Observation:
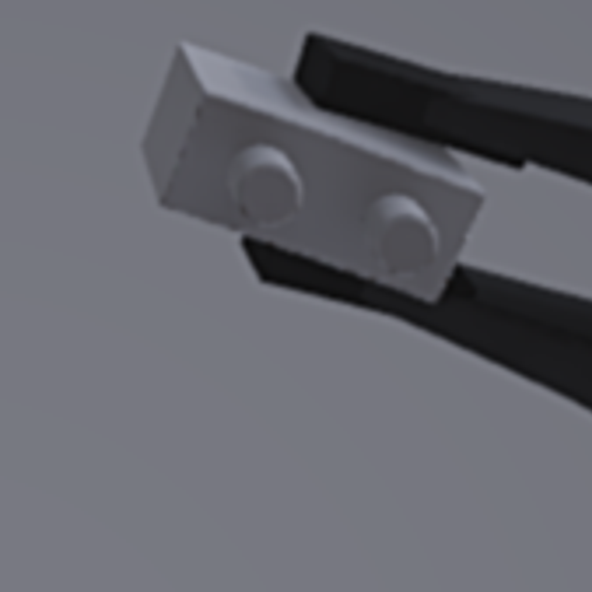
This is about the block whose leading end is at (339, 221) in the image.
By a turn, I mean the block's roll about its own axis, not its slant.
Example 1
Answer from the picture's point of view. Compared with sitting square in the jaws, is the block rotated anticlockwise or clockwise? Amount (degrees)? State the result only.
4° clockwise
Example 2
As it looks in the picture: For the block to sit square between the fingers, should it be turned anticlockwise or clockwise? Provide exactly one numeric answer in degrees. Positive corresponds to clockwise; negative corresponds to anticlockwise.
-4
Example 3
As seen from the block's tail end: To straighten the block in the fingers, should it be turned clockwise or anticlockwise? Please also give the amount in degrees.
4° clockwise
